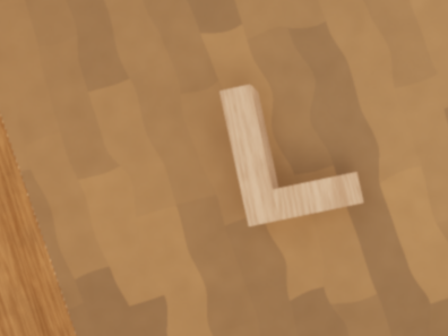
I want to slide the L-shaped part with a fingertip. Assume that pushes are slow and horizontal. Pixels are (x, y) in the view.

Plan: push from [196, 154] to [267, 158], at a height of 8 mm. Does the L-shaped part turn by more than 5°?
Yes.

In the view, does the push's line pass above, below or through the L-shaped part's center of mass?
Above it

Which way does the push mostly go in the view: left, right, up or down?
right
